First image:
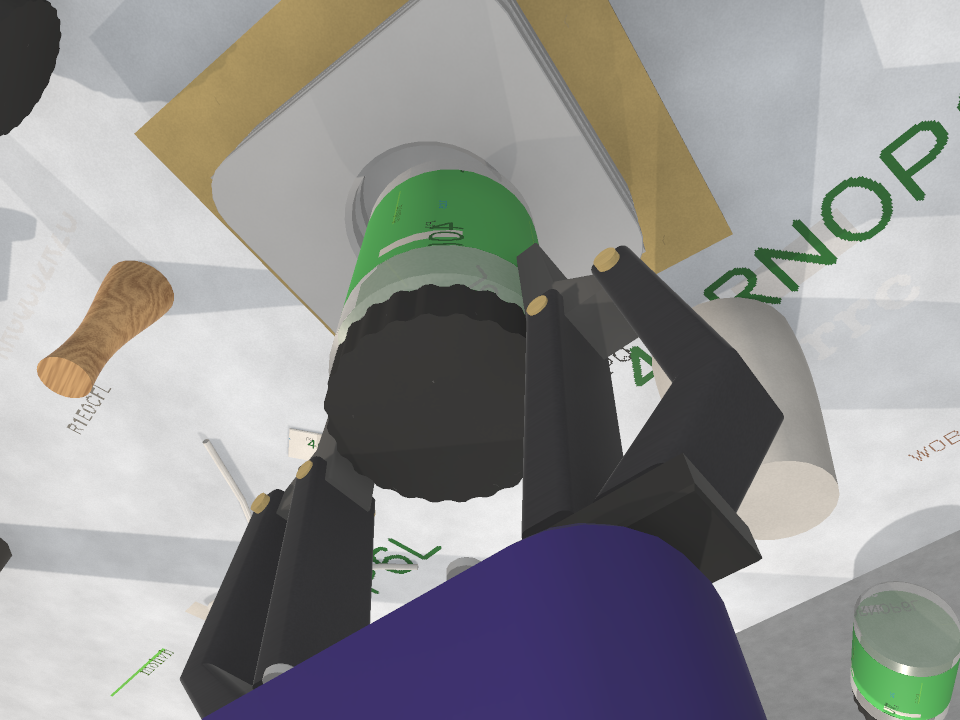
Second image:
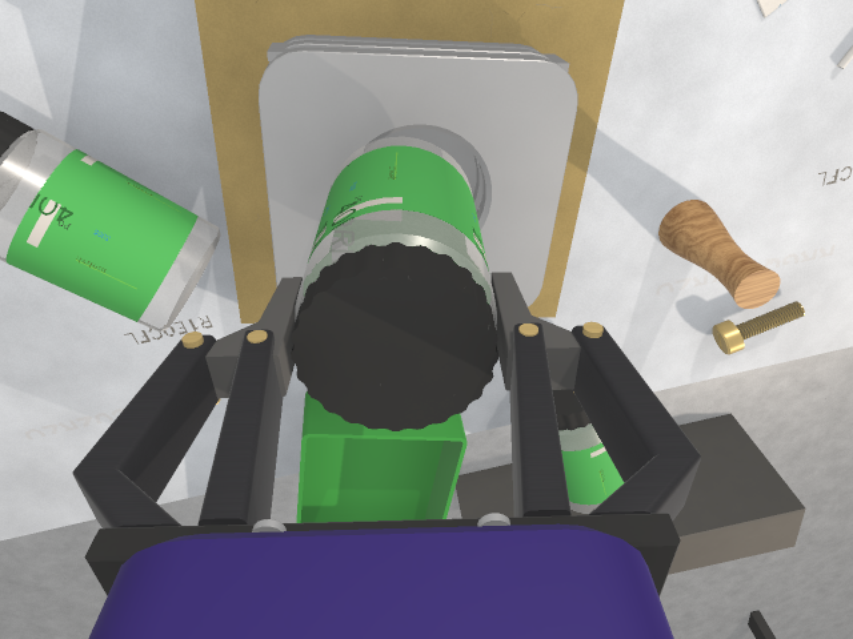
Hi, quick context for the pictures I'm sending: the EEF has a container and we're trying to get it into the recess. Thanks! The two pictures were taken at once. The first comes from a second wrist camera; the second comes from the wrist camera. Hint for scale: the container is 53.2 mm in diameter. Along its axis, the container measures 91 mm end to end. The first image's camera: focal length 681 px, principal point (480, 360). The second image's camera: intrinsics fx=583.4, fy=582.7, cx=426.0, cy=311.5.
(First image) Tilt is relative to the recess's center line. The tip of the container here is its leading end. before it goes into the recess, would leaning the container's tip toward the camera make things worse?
no
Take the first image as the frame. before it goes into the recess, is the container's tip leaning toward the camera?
no
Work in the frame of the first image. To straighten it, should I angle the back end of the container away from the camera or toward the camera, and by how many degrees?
Away from the camera, 4 degrees
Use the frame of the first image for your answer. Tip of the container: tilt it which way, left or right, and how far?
4° to the right
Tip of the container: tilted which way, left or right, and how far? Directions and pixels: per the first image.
4° to the left
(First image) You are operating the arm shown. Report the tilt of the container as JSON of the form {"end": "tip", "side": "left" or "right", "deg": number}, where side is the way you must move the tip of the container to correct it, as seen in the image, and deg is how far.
{"end": "tip", "side": "right", "deg": 4}
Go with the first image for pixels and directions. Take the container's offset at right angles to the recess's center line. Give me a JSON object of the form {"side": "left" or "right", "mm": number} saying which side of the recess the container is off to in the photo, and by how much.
{"side": "right", "mm": 6.9}
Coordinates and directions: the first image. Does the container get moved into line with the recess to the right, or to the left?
left
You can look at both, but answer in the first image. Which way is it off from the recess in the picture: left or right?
Right
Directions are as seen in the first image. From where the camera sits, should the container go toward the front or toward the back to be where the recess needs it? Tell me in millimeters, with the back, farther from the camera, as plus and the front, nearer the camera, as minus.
+3.9 mm
